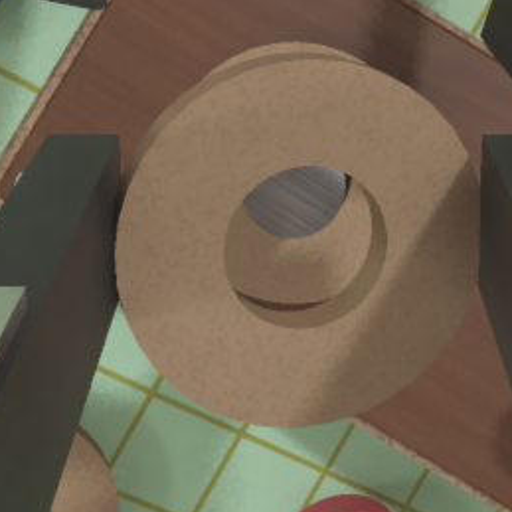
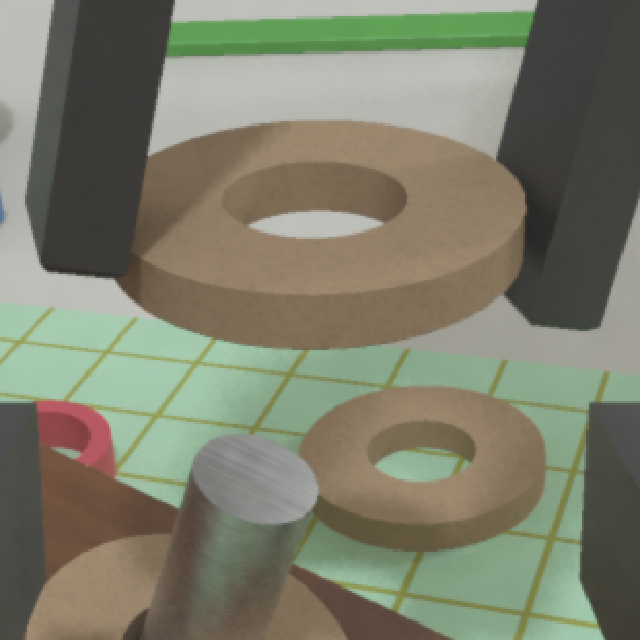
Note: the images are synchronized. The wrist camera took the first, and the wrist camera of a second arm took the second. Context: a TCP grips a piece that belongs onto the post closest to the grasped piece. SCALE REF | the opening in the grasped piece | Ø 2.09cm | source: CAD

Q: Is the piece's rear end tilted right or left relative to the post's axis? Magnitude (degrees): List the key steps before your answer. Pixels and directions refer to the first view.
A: Leading end at [293, 233]
10 mm back along its center line: [314, 256]
If it were straight, that would be at [293, 242]
The difference has a component of 20.6 px right
At about 8.32 px/mm, that's 20.6 / 8.32 = 2.5 mm
Its rear end leans asin(2.5 / 10) = 14° that way, so its leading end points left
So: Right, 14 degrees
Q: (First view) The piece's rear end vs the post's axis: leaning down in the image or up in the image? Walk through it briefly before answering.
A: Leading end at [293, 233]
10 mm back along its center line: [314, 256]
If it were straight, that would be at [293, 242]
The difference has a component of 14.6 px down in the image
At about 8.31 px/mm, that's 14.6 / 8.31 = 1.8 mm
Its rear end leans asin(1.8 / 10) = 10° that way, so its leading end points up in the image
So: Down
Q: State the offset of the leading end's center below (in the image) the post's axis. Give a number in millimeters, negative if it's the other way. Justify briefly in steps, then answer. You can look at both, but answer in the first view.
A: Leading end at [293, 233], post at [292, 185]
Gap along the axis ≈ 32.5 mm
Pushed straight on, it lands at [295, 211]
Its miss has a component of 25.9 px down in the image
Scale that way ≈ 6.54 px/mm
Offset = 25.9 / 6.54 = 4.0 mm
So: +4.0
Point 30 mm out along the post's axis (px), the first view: [291, 201]
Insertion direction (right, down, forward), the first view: [0.00, -0.01, 1.00]
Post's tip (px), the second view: [255, 477]
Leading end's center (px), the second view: [316, 249]
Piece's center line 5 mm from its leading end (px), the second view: [315, 209]
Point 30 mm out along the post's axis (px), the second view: [319, 287]
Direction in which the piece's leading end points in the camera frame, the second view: [0.02, 0.86, 0.51]
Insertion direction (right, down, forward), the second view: [-0.26, 0.76, 0.60]
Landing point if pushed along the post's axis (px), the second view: [248, 456]
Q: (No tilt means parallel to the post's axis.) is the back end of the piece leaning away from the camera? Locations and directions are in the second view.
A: yes
